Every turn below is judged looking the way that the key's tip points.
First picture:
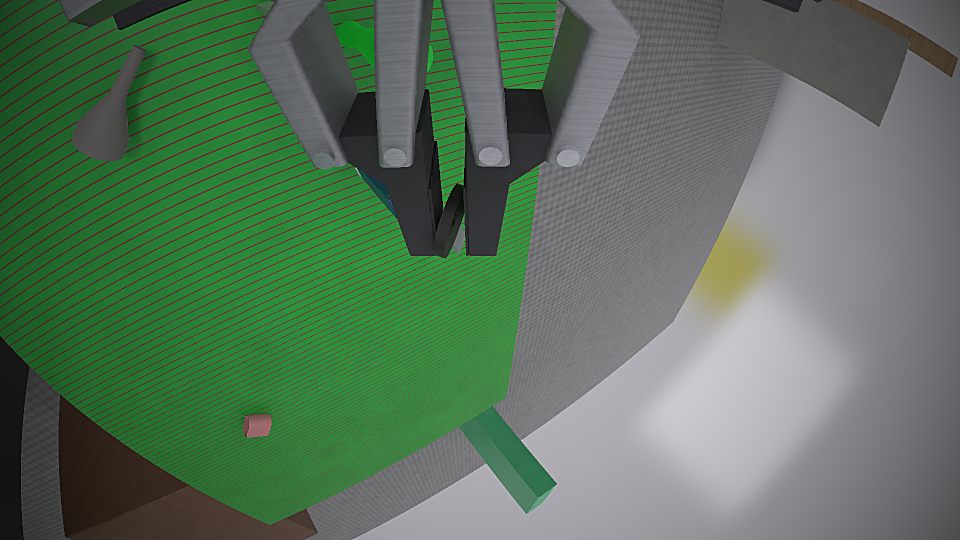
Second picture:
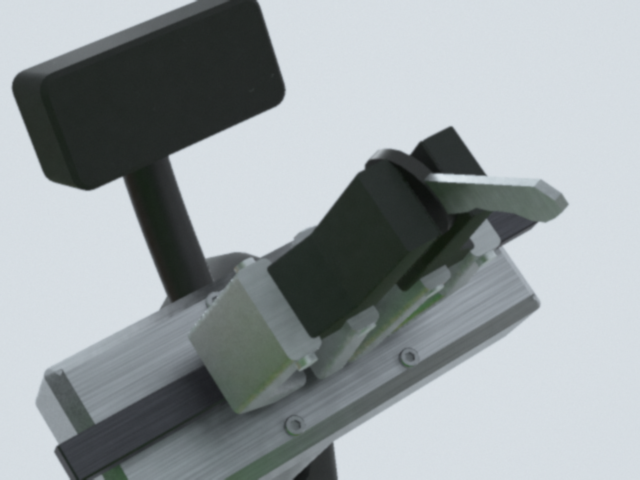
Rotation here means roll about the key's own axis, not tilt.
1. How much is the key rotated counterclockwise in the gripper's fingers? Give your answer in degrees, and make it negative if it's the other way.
-18

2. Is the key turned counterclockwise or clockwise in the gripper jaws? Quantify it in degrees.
Clockwise, 18 deg
